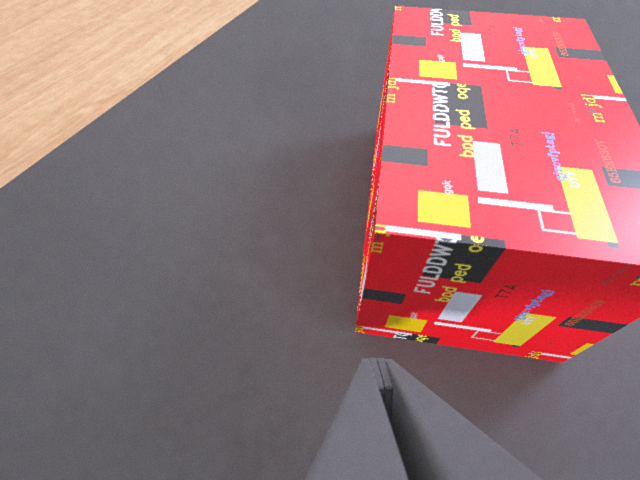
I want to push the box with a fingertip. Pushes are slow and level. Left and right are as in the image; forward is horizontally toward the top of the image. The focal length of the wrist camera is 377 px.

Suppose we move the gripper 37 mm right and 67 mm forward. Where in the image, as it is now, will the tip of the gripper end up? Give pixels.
[450, 218]

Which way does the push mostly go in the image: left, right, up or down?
up

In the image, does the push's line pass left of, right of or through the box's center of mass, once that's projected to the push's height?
Through it

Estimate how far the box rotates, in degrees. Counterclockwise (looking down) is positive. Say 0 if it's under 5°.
0

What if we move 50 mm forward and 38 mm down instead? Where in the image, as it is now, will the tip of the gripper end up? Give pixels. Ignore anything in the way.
[357, 295]

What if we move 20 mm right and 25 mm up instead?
[462, 358]
